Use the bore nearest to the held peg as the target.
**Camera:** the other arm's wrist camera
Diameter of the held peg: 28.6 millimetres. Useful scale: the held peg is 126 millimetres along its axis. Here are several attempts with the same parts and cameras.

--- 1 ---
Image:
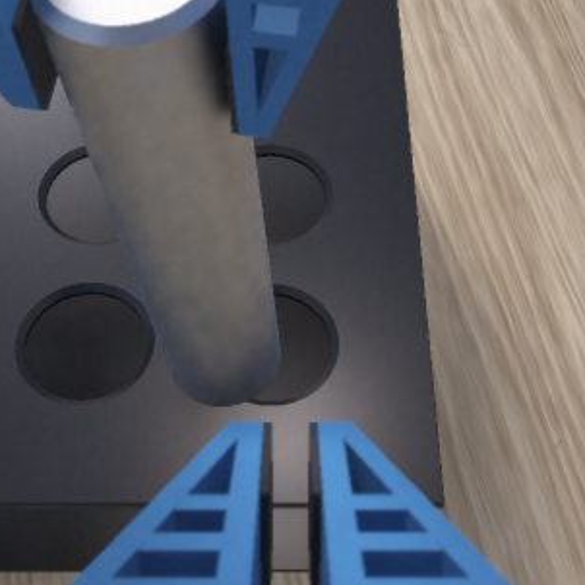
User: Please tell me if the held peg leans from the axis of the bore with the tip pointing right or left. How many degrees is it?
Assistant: 4.6 deg right

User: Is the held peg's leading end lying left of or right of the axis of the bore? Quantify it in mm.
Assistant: 11.7 mm left

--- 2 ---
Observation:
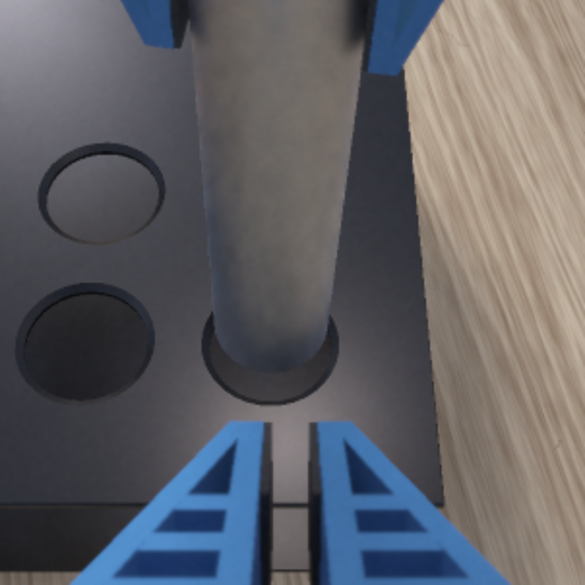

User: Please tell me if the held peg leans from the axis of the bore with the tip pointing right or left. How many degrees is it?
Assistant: 0.0 deg

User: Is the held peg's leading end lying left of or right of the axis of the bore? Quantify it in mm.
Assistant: 0.0 mm

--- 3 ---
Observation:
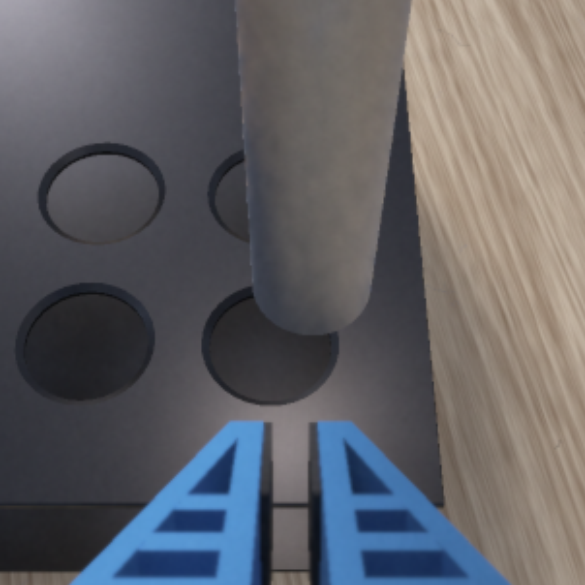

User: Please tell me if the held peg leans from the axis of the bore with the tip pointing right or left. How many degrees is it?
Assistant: 1.6 deg right

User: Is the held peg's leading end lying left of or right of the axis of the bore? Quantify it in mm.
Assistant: 9.5 mm right

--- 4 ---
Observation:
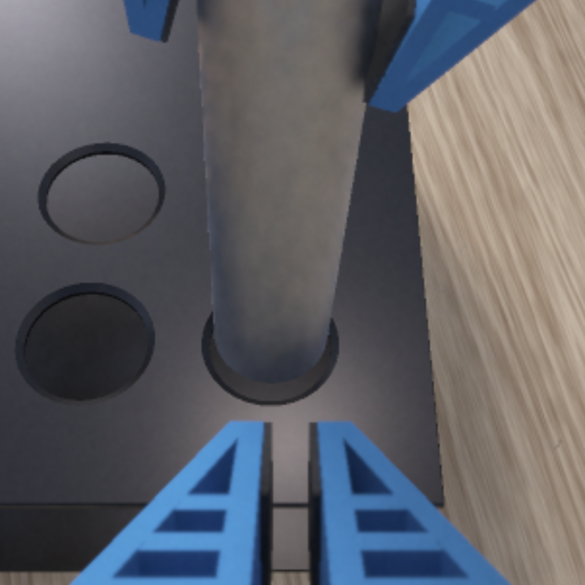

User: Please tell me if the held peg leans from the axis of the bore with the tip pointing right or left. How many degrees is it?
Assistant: 0.8 deg left

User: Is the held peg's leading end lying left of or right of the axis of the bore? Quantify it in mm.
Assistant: 0.0 mm

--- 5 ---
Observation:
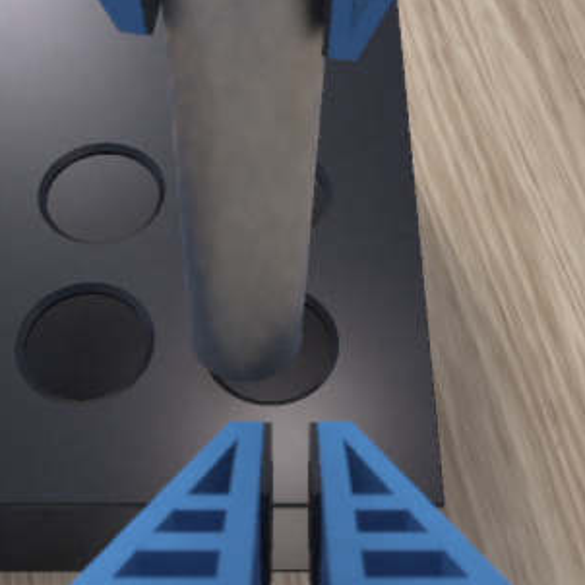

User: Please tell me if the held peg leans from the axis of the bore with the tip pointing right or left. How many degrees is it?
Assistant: 0.5 deg left

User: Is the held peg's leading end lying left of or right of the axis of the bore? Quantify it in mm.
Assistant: 6.3 mm left
